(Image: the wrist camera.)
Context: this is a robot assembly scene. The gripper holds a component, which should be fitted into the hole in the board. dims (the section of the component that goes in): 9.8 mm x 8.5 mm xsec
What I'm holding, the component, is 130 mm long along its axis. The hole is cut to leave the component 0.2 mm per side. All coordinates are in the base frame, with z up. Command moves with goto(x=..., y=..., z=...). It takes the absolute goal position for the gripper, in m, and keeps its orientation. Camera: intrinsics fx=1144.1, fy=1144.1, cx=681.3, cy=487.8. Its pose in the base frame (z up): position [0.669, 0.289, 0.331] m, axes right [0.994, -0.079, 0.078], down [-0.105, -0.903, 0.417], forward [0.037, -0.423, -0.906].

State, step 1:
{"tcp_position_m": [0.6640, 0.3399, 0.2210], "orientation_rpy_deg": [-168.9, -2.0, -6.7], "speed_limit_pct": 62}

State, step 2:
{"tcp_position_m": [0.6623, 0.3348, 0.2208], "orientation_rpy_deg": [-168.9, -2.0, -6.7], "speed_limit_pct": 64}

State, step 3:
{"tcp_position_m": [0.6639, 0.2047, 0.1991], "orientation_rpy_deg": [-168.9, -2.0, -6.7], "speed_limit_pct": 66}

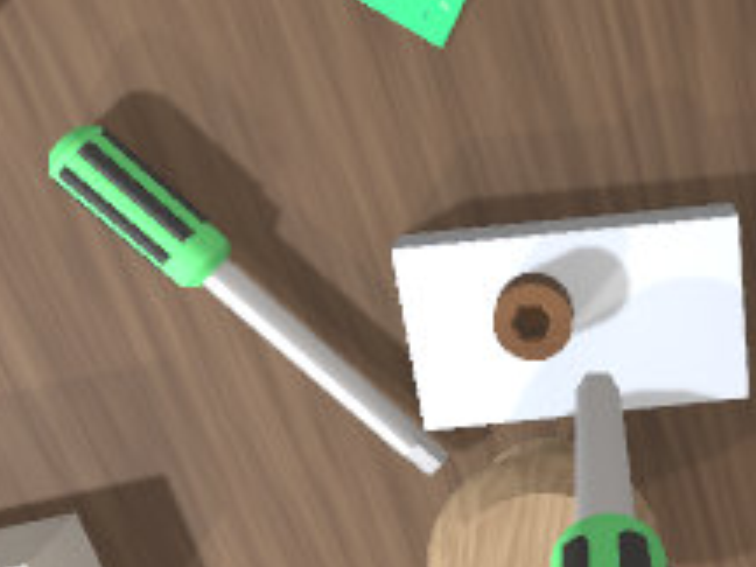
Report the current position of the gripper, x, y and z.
[0.6639, 0.2047, 0.1991]
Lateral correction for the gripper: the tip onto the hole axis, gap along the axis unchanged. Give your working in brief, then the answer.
Now at [0.6639, 0.2047, 0.1991]
Move by [-0.0168, -0.0005, 0.0000]
x: 0.6639 - 0.0168 = 0.6471
y: 0.2047 - 0.0005 = 0.2042
z: 0.1991 + 0.0000 = 0.1991
Answer: goto(x=0.6471, y=0.2042, z=0.1991)
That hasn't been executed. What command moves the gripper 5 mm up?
goto(x=0.6639, y=0.2047, z=0.2041)
